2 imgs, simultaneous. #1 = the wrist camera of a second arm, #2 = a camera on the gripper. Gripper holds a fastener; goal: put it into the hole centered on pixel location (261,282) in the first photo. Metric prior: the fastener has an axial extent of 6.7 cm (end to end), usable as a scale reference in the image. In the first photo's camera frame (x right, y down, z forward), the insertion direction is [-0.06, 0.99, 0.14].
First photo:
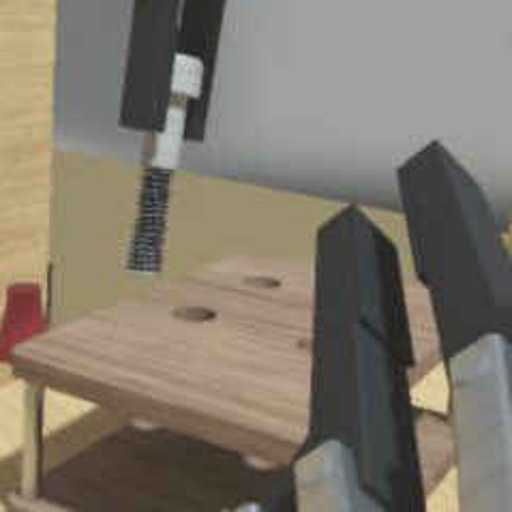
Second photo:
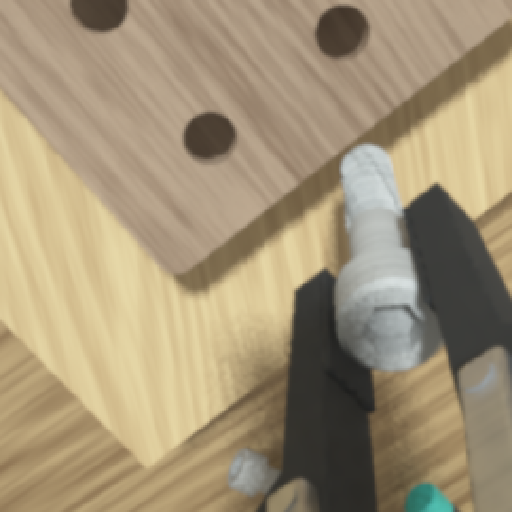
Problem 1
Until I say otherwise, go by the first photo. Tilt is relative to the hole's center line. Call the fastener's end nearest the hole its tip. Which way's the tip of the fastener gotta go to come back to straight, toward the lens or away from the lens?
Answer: Away
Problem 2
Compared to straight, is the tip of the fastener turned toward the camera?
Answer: Yes
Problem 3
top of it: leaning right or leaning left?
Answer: right
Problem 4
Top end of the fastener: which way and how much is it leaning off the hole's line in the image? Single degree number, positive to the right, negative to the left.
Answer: 5°
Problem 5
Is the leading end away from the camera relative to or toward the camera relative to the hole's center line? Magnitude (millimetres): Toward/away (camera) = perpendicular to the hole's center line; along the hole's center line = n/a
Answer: toward, 6.1 mm
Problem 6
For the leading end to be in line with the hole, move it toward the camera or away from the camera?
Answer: away
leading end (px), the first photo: (143, 273)
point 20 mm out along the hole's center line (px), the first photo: (265, 220)
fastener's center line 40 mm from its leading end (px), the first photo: (161, 144)
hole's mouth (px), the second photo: (210, 138)
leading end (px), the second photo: (366, 167)
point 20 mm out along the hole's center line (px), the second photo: (215, 158)
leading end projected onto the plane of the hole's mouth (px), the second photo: (363, 164)
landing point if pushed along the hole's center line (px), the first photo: (143, 282)
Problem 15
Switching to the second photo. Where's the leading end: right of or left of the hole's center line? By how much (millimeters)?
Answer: right, 36.6 mm
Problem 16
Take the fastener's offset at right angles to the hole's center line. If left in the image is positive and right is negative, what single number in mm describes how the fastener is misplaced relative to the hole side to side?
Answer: -36.6 mm
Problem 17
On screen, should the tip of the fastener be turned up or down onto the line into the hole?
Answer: down
